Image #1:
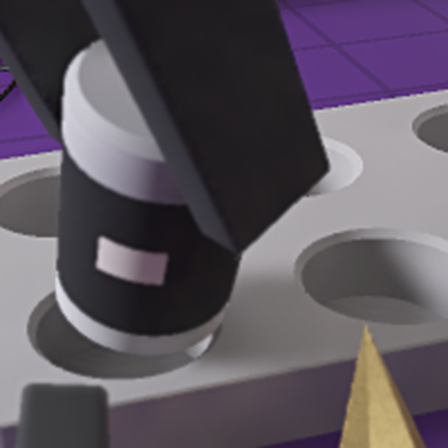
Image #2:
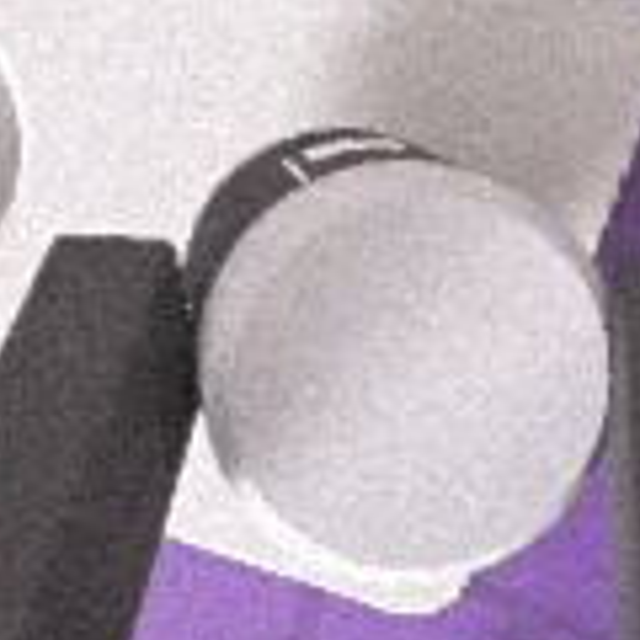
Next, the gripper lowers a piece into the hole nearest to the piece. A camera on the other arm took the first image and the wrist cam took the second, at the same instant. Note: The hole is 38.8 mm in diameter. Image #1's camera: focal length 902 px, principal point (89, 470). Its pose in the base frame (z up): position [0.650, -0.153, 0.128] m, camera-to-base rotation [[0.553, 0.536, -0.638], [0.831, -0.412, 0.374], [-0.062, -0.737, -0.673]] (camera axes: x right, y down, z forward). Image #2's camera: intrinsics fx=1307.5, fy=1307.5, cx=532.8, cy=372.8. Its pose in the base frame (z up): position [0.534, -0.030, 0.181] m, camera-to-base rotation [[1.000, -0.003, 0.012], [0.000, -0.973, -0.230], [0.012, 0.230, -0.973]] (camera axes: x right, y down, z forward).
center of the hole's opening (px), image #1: (123, 321)

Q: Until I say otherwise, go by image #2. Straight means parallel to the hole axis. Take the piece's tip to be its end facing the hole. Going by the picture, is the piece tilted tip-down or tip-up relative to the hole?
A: tip-up

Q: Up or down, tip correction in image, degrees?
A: Down 2°
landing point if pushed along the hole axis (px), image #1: (141, 313)
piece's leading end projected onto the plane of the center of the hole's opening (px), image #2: (341, 272)
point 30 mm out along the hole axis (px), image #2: (303, 363)
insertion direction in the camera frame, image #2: [-0.01, -0.23, 0.97]
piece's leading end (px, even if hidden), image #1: (141, 294)
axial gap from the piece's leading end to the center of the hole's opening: 0.48 cm
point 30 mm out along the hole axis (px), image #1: (118, 190)

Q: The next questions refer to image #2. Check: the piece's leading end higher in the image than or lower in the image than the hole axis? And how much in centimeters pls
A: higher, 0.48 cm
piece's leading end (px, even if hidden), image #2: (335, 278)
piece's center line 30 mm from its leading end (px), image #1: (159, 182)
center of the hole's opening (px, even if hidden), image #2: (341, 310)

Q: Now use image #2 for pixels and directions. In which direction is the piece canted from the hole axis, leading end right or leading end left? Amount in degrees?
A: left, 16 degrees

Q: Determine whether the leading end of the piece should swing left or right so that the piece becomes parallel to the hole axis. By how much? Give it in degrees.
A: right, 16 degrees

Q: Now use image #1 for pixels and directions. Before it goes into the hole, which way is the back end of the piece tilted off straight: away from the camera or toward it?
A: The back end is tilted 15° toward the camera.

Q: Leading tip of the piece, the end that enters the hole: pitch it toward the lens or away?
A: Toward the lens

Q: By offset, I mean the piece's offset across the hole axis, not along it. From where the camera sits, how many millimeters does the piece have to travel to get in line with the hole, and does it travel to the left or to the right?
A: 4.0 mm, to the left
